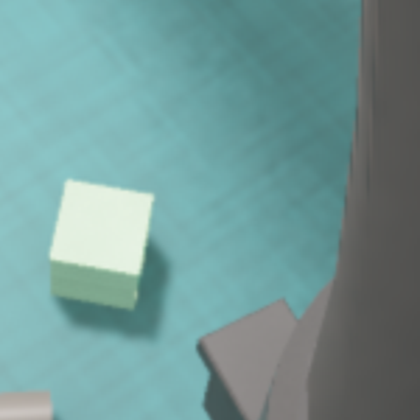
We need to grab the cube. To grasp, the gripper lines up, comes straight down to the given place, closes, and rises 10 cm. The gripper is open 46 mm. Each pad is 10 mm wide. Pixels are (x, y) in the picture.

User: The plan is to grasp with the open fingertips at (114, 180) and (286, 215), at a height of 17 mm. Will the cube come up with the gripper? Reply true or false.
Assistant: false
